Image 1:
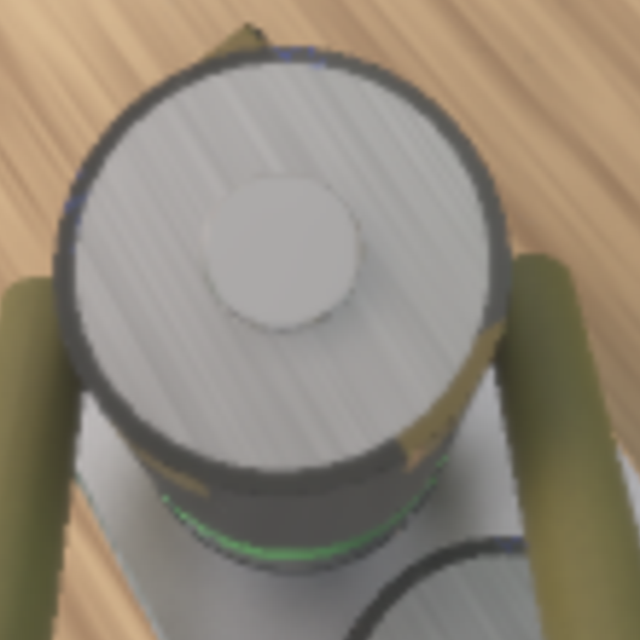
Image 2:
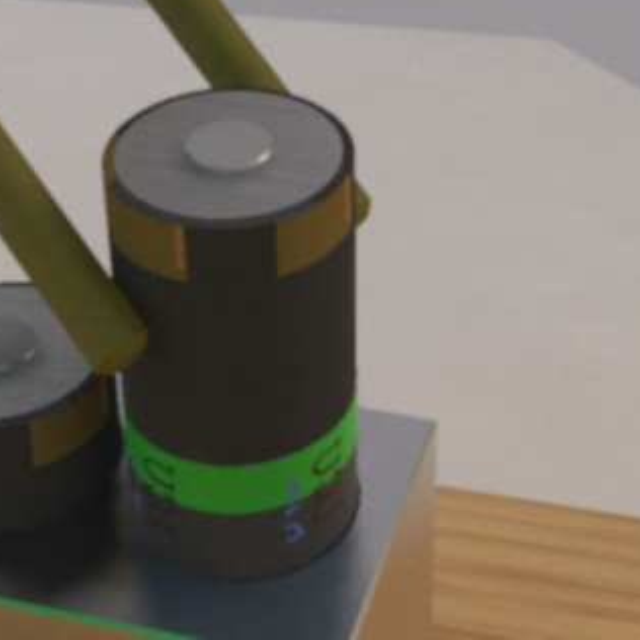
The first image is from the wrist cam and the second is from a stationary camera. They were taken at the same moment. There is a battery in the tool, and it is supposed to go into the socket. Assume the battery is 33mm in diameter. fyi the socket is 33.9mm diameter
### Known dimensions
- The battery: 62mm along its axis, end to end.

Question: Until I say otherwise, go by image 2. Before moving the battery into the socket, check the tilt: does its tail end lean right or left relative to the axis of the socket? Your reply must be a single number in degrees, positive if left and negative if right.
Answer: 0
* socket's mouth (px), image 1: [295, 404]
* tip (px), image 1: [295, 405]
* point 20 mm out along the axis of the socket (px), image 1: [291, 366]
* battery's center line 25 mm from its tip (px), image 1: [291, 357]
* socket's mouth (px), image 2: [246, 496]
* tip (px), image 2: [245, 495]
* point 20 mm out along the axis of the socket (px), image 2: [241, 392]
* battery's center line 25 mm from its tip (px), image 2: [239, 364]
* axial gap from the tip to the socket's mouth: 0.2 mm
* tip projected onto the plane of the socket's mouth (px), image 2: [245, 496]
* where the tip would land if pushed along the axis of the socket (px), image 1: [295, 405]
